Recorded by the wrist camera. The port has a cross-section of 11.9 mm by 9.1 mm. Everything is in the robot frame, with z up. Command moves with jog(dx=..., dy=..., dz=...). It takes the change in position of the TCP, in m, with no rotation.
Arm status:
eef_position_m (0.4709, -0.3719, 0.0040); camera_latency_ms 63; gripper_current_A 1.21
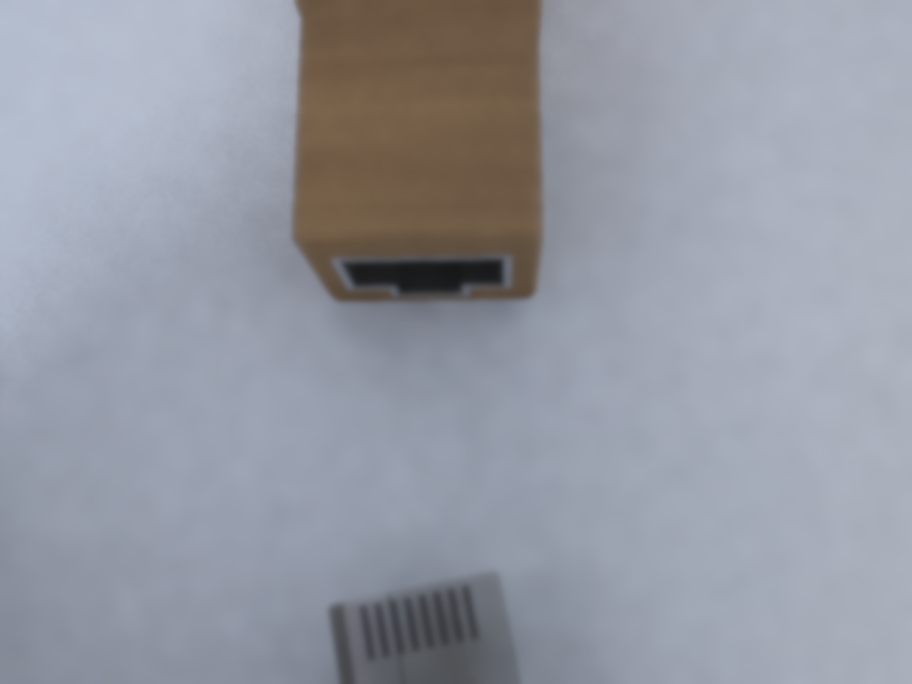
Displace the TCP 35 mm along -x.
jog(dx=-0.0350, dy=0.0000, dz=0.0000)
